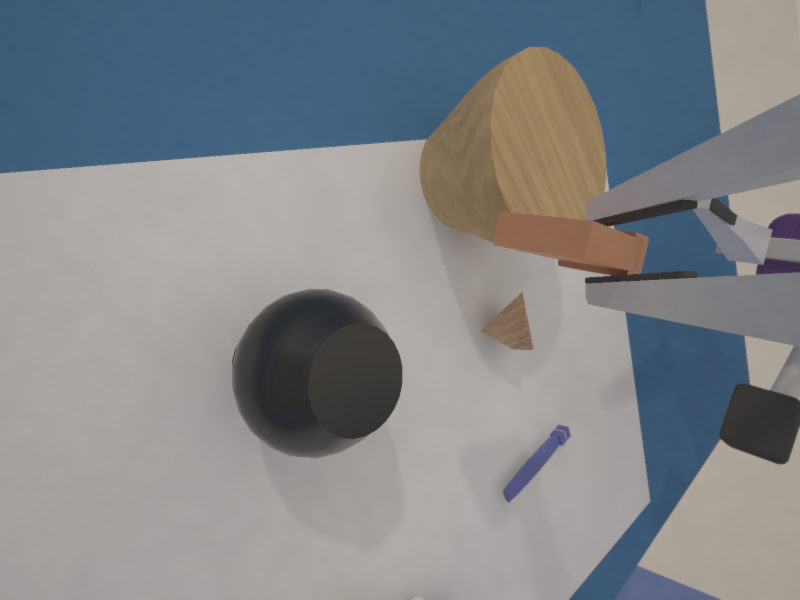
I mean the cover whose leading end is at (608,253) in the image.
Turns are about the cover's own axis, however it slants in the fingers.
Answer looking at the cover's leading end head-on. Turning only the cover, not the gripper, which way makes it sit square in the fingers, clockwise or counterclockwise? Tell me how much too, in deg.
clockwise, 12.1°
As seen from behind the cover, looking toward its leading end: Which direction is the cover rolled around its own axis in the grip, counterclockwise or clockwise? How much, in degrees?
clockwise, 12.1°
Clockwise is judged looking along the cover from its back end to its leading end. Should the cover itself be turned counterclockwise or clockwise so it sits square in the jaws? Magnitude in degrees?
counterclockwise, 12.1°
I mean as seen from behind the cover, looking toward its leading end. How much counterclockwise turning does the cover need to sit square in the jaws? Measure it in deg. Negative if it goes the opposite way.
12.1
